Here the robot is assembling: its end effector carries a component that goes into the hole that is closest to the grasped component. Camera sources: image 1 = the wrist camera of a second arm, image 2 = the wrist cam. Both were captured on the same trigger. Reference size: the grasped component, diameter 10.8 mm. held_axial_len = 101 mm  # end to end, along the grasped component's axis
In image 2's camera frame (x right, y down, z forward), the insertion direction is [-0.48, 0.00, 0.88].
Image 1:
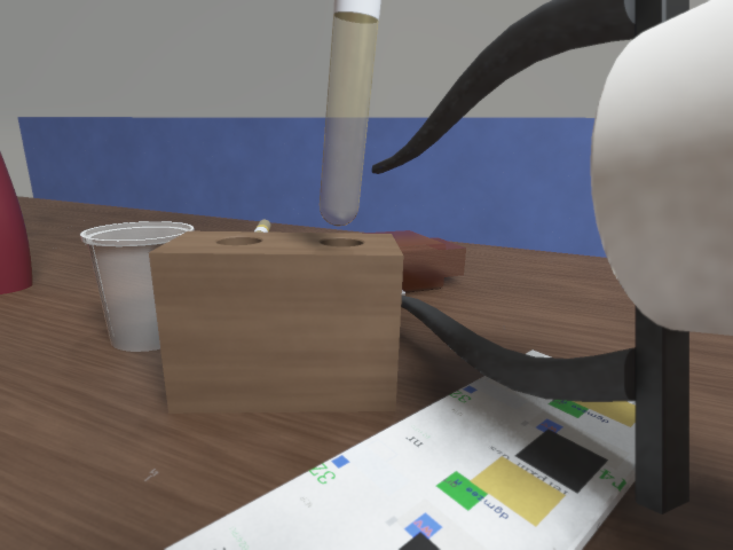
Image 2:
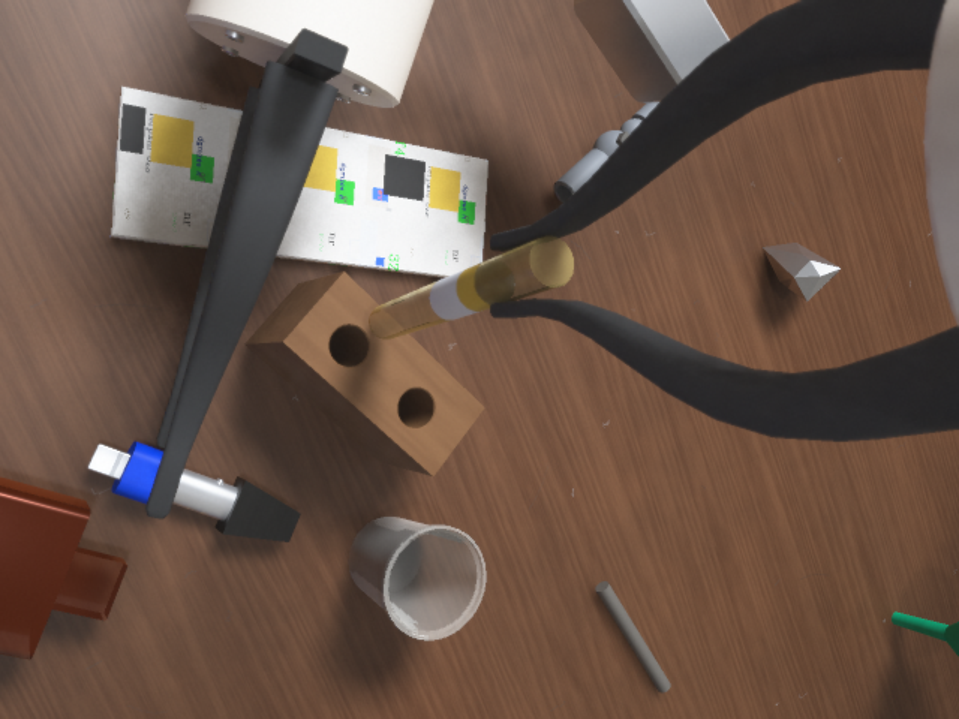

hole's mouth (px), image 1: [341, 241]
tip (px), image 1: [337, 225]
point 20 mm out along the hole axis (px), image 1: [342, 173]
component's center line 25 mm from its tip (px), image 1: [345, 130]
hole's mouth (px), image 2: [349, 346]
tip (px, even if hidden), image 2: [380, 324]
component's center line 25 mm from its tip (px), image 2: [411, 312]
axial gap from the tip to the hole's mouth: 6.8 mm
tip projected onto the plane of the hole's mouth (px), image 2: [372, 324]
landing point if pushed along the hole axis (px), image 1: [337, 249]
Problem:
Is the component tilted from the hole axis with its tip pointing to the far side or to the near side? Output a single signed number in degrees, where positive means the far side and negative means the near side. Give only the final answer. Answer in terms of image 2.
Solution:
1.4
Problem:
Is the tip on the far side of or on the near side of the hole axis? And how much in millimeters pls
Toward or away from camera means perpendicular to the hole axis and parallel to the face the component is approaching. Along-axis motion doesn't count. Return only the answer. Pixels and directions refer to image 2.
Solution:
8.2 mm to the far side
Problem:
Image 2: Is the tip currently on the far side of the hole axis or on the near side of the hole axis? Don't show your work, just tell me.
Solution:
far side
